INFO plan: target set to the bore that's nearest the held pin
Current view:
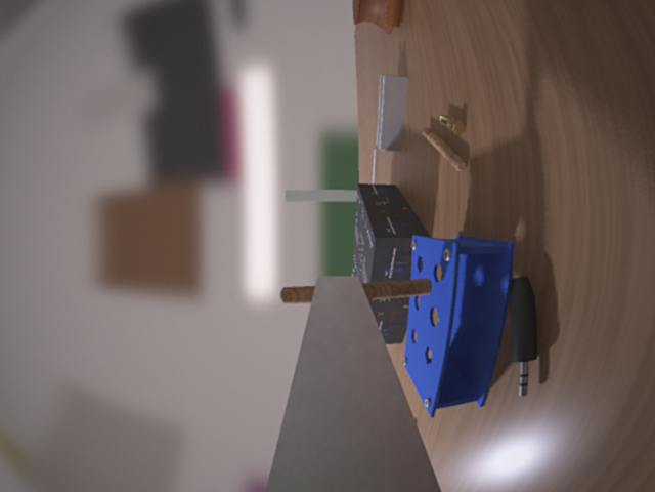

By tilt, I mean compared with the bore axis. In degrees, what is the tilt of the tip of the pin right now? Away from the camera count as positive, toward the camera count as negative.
-3°
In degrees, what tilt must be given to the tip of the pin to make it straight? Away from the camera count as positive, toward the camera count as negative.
+3°
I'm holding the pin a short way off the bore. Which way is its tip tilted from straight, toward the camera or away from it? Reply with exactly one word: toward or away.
toward
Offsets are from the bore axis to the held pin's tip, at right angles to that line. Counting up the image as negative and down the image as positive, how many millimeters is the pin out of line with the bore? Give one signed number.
+6 mm
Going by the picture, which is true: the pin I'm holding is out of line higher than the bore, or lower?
lower
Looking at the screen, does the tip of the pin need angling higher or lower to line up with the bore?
Lower
